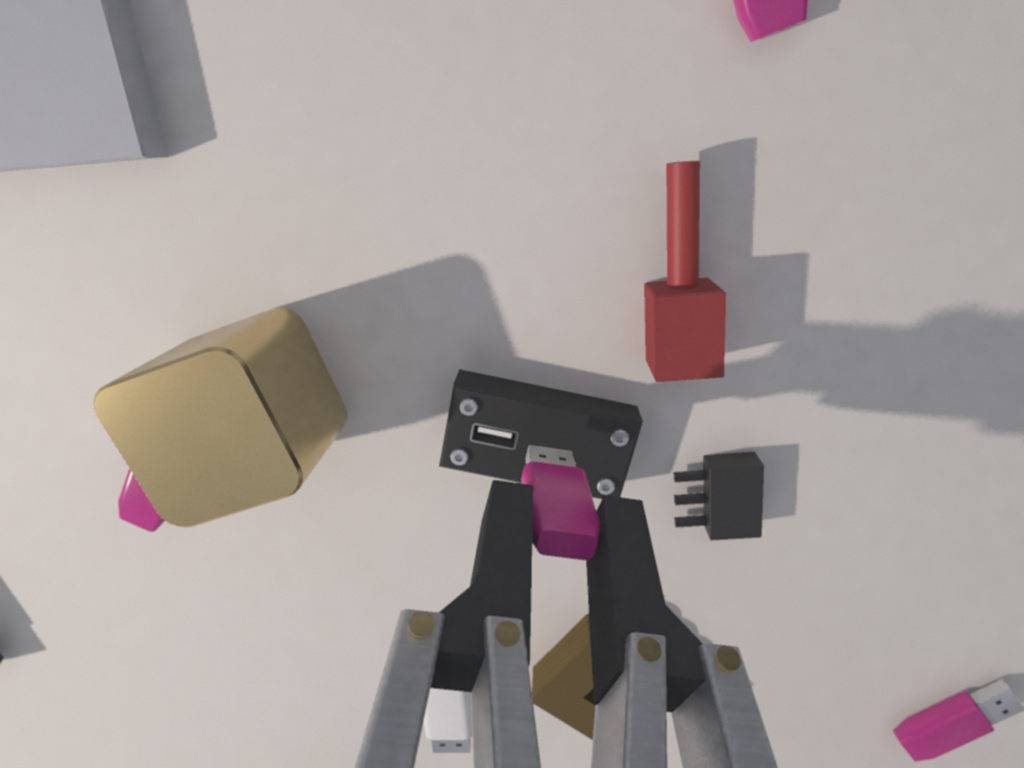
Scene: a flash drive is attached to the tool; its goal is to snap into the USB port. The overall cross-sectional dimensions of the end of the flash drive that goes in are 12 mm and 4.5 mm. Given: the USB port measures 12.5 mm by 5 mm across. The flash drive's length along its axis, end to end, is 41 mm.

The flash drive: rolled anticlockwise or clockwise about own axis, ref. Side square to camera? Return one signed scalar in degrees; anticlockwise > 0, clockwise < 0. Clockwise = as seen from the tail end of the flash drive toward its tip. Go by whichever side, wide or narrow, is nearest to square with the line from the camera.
-22
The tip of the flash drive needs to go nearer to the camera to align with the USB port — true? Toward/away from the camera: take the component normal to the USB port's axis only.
no
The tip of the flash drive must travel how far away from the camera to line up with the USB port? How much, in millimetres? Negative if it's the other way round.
+1
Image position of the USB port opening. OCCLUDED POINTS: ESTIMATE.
[494, 436]
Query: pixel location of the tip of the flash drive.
[548, 455]
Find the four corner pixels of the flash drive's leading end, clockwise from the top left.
[528, 444], [572, 450], [568, 465], [525, 459]
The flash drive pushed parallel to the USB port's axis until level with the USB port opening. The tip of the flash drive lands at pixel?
[548, 436]
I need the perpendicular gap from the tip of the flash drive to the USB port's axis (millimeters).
16
